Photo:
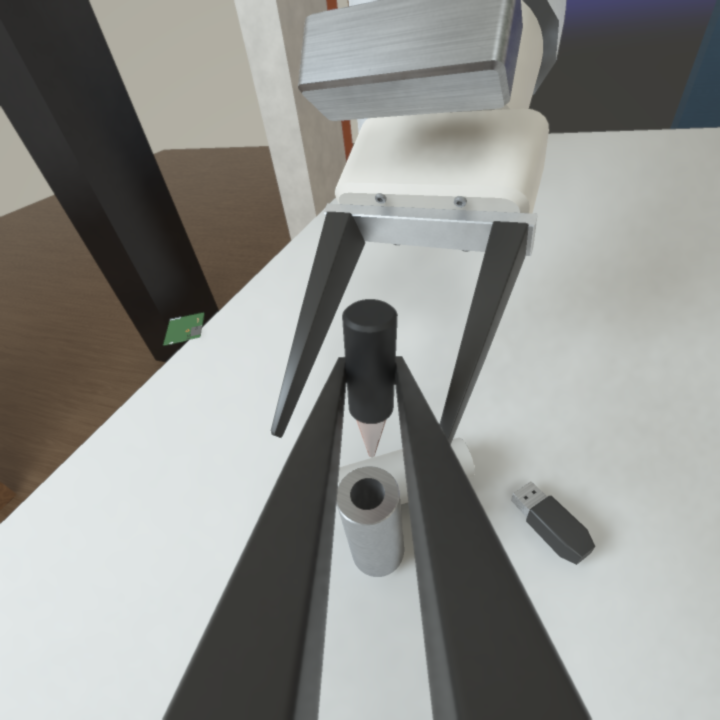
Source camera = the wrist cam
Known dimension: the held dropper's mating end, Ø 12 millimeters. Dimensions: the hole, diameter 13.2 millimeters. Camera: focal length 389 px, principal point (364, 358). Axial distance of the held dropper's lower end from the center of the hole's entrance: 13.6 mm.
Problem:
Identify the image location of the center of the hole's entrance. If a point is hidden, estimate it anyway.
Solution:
(367, 493)
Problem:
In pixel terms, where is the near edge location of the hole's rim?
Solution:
(370, 509)
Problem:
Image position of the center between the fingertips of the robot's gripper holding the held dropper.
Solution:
(370, 364)
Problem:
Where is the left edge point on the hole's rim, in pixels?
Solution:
(350, 496)
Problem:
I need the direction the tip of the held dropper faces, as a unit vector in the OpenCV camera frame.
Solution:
[0.02, 0.75, 0.66]
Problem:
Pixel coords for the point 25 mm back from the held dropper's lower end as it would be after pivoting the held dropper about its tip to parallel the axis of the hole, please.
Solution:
(364, 409)
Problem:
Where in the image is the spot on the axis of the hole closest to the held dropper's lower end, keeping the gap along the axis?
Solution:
(363, 473)
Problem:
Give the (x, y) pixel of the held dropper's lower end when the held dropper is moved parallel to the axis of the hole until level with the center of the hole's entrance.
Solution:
(374, 475)
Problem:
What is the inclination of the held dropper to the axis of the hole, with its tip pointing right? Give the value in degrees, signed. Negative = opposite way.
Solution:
-5
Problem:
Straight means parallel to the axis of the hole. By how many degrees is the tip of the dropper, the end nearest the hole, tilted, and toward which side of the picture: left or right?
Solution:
5° to the left
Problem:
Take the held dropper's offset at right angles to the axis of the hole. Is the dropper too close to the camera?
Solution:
No.
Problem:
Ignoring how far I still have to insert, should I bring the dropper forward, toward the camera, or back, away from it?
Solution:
I should bring it forward.
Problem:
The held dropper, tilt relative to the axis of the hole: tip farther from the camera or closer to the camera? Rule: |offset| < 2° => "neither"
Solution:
neither
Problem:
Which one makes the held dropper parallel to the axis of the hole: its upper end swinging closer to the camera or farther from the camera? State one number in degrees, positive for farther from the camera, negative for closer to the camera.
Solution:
1
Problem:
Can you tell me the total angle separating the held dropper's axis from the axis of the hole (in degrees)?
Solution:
5
